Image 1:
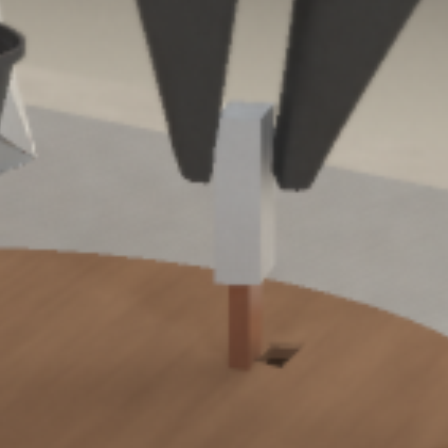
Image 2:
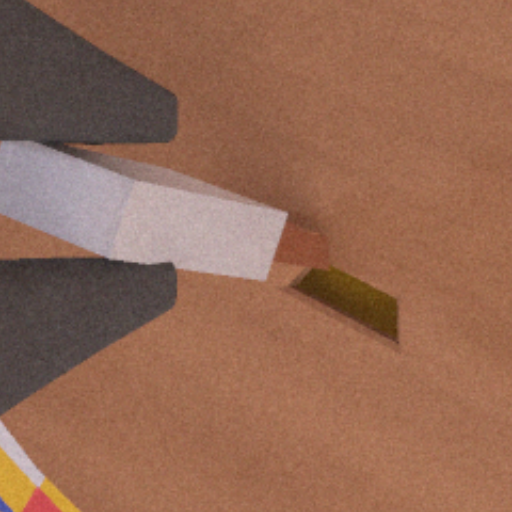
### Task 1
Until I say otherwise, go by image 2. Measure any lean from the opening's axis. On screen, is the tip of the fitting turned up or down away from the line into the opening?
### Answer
down

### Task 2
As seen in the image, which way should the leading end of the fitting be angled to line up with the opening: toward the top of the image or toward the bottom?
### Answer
top

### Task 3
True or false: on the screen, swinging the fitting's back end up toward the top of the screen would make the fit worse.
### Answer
True

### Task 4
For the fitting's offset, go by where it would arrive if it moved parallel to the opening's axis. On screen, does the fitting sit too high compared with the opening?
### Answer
Yes

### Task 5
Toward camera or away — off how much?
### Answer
6.3 mm away from the camera.

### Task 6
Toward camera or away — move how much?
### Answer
6.3 mm toward the camera.

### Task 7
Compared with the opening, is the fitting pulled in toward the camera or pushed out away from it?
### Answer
Pushed out

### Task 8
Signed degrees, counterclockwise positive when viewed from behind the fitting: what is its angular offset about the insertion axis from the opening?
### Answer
+5.3

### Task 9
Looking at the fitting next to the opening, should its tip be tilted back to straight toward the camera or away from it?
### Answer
Its tip should be tilted back toward the camera.

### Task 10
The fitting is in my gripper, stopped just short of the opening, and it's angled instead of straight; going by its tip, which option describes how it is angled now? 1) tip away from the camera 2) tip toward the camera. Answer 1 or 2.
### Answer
1
